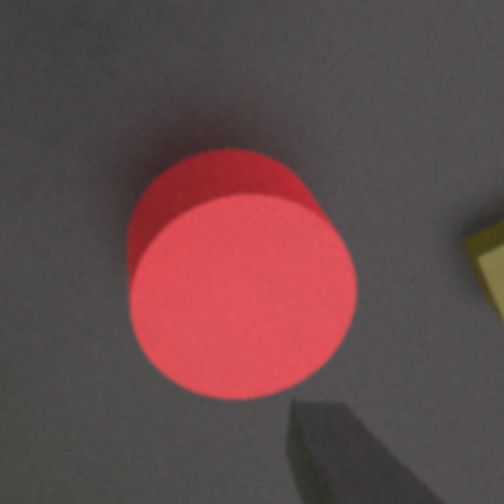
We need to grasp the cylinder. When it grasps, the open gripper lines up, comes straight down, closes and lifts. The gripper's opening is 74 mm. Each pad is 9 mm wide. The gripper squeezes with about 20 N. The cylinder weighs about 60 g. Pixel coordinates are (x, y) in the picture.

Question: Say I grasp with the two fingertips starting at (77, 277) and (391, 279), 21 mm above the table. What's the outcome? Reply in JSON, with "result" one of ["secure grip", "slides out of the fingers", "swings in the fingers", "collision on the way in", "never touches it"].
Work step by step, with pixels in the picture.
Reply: Way in: clear.
The fingers overlap it by 13 mm from their tips.
Width at the pads: 49 mm
Once gripped, the pads press on it head-on.
Weight: about 60 g
Center of mass: (232, 271), 0 mm horizontally from the middle of where it's gripped
The pads can hold that.
Answer: {"result": "secure grip"}
